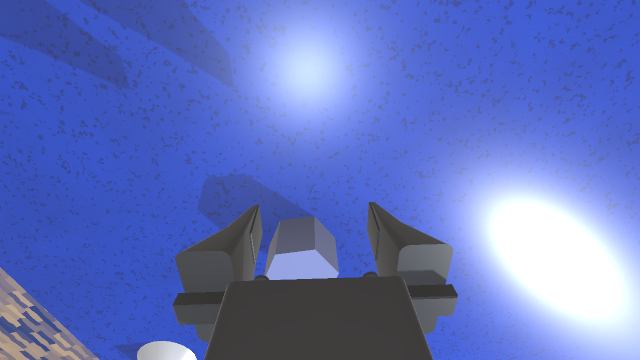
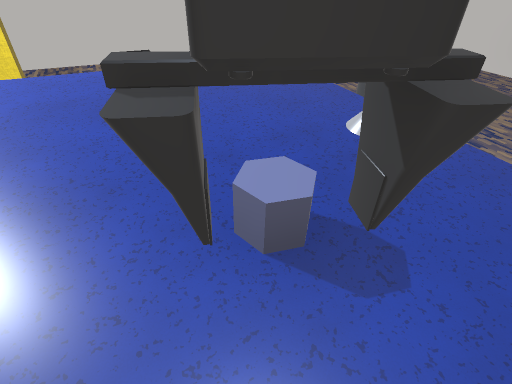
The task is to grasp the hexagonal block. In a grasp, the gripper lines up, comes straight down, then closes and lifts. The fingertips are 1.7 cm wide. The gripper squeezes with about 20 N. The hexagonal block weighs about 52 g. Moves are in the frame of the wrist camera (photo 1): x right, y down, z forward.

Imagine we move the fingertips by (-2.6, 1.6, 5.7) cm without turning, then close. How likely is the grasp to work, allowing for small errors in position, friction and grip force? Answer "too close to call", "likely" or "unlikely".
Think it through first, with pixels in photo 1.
Open fingertips: (239, 232) and (316, 230)
Their height above the table: 1.5 cm
Way in: a finger hits the hexagonal block at (317, 262).
Answer: unlikely
